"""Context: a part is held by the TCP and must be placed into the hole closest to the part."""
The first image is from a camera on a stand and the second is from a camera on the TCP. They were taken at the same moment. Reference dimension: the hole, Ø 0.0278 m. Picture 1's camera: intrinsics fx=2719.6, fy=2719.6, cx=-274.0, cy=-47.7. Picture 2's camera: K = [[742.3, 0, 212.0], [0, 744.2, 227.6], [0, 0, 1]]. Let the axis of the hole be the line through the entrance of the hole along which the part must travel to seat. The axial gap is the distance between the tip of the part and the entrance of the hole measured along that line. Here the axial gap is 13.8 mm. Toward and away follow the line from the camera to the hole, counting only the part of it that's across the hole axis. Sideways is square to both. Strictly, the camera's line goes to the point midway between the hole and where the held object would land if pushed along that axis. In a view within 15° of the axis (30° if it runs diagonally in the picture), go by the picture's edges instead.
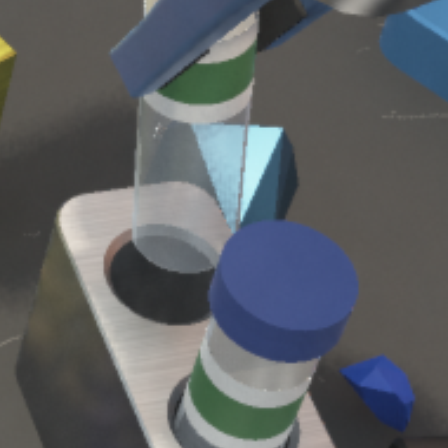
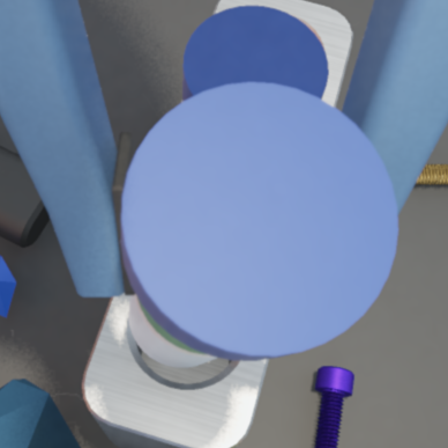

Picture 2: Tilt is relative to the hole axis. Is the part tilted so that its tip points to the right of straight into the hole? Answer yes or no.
no
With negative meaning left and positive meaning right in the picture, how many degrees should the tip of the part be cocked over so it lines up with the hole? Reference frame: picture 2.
4.3°
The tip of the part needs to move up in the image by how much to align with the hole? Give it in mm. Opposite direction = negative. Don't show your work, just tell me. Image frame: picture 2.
0
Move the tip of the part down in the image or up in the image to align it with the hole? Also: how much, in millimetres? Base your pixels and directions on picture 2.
0 mm
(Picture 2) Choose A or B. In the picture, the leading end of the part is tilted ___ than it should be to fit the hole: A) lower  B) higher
B
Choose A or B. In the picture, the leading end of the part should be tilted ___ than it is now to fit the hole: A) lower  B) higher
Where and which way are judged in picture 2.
A
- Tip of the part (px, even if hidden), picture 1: [184, 236]
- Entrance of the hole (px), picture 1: [166, 274]
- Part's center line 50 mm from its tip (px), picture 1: [195, 85]
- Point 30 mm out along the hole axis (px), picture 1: [192, 196]
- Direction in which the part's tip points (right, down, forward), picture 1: [0.06, 0.77, 0.64]
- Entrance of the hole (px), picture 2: [188, 328]
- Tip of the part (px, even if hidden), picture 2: [181, 313]
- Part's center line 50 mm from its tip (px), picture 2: [207, 282]
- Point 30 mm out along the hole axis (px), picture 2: [191, 294]
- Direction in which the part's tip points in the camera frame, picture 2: [-0.13, 0.22, 0.97]
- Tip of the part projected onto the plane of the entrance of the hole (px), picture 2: [181, 327]
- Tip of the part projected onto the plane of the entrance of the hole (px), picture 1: [173, 271]
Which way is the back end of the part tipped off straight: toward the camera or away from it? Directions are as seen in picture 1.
The back end is tipped away from the camera.
